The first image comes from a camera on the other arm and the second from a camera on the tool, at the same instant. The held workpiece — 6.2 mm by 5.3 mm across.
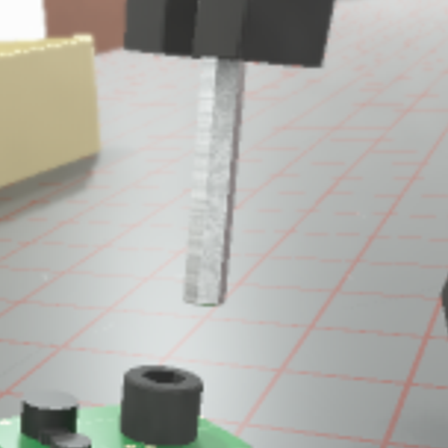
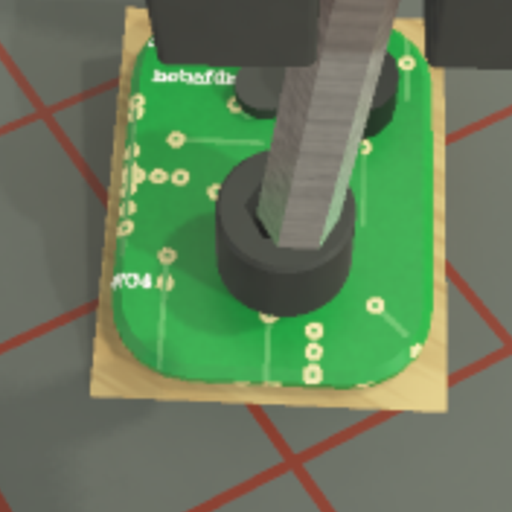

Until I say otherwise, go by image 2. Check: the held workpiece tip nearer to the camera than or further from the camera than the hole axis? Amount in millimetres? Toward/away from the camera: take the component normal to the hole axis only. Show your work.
Image 2: tip at [297, 217], hole at [285, 207]
Image 1: tip at [204, 303], hole at [164, 376]
Let g be the gap along the axis, d the offset away from image 2's camera, and s the offset to the right in image 2
s ≈ 0.9 mm
In image 2 it looks -0.8 mm out along the axis: 0.47 g + 0.88 d - 0.01 s = -0.8
In image 1 it looks 11.1 mm out along the axis: 0.95 g - 0.18 d + 0.24 s = 11.1
Solving: g = 10.2 mm, d = -6.4 mm
=> Nearer, 6.4 mm
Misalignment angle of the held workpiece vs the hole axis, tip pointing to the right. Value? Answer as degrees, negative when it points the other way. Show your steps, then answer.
Tip at [297, 217]
20 mm back along its center line: [329, 84]
If it were straight, that would be at [303, 76]
The difference has a component of 26.6 px to the right
At about 14.99 px/mm, that's 26.6 / 14.99 = 1.8 mm
Its rear end leans asin(1.8 / 20) = 5° that way, so its tip points to the left
=> -5
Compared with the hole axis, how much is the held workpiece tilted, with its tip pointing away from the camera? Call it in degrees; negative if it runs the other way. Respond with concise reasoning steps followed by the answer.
Tip at [297, 217]
20 mm back along its center line: [329, 84]
If it were straight, that would be at [303, 76]
The difference has a component of 6.0 px nearer to the camera
At about 12.73 px/mm, that's 6.0 / 12.73 = 0.5 mm
Its rear end leans asin(0.5 / 20) = 1° that way, so its tip points further from the camera
=> 1
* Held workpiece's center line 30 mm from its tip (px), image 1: [222, 89]
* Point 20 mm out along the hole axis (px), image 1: [179, 238]
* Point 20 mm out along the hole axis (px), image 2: [290, 75]
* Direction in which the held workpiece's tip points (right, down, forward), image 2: [-0.09, 0.54, 0.84]
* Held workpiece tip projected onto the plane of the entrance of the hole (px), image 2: [294, 279]
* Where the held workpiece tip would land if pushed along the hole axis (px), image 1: [195, 370]
